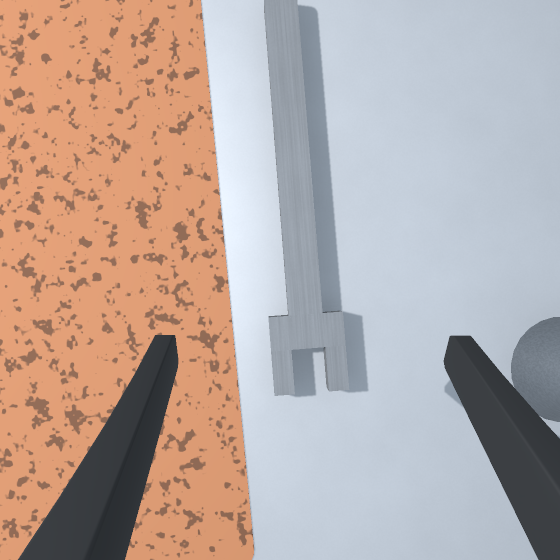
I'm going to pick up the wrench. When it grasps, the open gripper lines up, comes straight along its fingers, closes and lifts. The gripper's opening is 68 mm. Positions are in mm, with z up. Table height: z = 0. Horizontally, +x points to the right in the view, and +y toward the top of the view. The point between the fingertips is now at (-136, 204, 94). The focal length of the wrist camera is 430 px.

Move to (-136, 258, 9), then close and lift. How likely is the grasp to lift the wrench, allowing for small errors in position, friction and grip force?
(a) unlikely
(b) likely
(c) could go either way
c

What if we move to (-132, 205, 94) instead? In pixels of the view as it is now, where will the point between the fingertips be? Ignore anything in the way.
(326, 347)
